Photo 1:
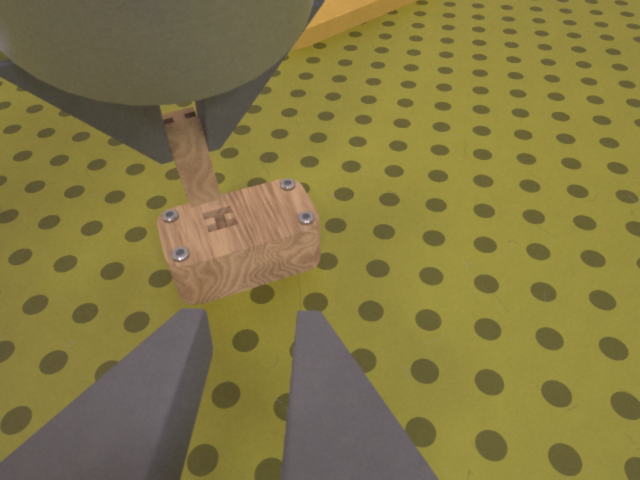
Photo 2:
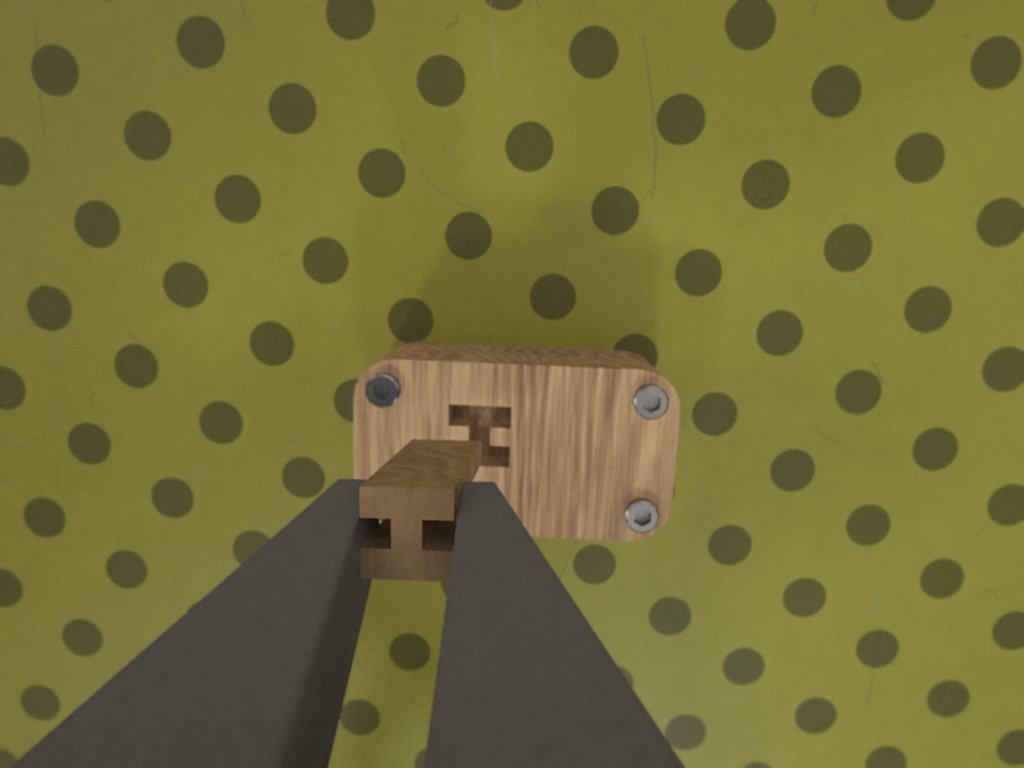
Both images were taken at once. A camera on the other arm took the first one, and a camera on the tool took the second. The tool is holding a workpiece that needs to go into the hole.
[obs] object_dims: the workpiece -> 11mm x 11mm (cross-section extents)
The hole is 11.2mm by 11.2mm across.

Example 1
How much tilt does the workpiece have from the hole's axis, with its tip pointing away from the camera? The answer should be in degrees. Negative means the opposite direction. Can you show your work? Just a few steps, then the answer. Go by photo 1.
Tip at (202, 194)
20 mm back along its center line: (187, 145)
If it were straight, that would be at (191, 147)
The difference has a component of 3.1 px farther from the camera
At about 1.77 px/mm, that's 3.1 / 1.77 = 1.8 mm
Its rear end leans asin(1.8 / 20) = 5° that way, so its tip points closer to the camera
Answer: -5
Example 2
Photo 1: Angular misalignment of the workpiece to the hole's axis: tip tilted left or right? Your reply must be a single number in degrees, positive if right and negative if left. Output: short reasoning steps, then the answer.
Tip at (202, 194)
20 mm back along its center line: (187, 145)
If it were straight, that would be at (191, 147)
The difference has a component of 2.7 px left
At about 3.16 px/mm, that's 2.7 / 3.16 = 0.9 mm
Its rear end leans asin(0.9 / 20) = 3° that way, so its tip points right
Answer: 3
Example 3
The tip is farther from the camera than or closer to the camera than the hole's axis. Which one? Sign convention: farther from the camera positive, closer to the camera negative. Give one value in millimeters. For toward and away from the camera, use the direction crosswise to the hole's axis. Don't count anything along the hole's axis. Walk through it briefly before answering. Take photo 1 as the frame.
Photo 1: tip at (202, 194), hole at (219, 218)
Photo 2: tip at (446, 474), hole at (479, 436)
Let g be the gap along the axis, d the offset away from photo 1's camera, and s the offset to the right in photo 1
s ≈ -3.8 mm
In photo 1 it looks 9.5 mm out along the axis: 0.74 g + 0.67 d + 0.01 s = 9.5
In photo 2 it looks 7.1 mm out along the axis: 0.28 g - 0.95 d - 0.15 s = 7.1
Solving: g = 15.1 mm, d = -2.4 mm
Answer: -2.4
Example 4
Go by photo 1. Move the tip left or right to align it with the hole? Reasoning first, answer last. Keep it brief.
Tip at (202, 194), hole at (219, 218)
Gap along the axis ≈ 15.1 mm
Pushed straight in, it lands at (210, 225)
Its miss has a component of 10.4 px left
Scale that way ≈ 2.71 px/mm
Offset = 10.4 / 2.71 = 3.8 mm
Answer: Right
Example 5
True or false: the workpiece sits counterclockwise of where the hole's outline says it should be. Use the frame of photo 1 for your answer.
True.
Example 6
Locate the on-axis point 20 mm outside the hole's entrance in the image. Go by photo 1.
(210, 177)
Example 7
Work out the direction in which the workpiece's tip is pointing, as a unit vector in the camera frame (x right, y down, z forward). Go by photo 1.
[0.09, 0.74, 0.67]
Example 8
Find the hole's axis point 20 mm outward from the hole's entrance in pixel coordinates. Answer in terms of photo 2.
(469, 471)
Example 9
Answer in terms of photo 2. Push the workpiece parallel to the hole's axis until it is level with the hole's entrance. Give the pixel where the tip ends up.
(456, 446)
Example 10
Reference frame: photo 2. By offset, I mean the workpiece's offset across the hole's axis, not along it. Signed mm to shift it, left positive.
-3.2 mm
